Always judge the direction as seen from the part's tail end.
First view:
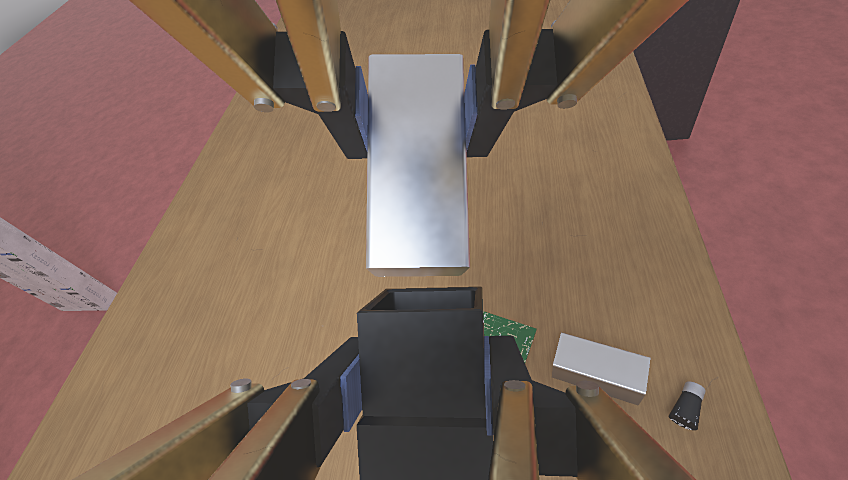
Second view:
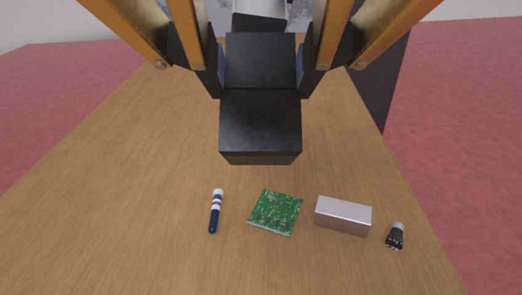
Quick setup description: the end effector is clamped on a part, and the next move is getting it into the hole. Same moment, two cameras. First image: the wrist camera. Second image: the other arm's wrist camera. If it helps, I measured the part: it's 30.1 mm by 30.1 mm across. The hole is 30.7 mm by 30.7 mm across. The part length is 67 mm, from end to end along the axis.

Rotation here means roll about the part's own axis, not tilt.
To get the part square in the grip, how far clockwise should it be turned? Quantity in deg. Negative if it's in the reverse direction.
0
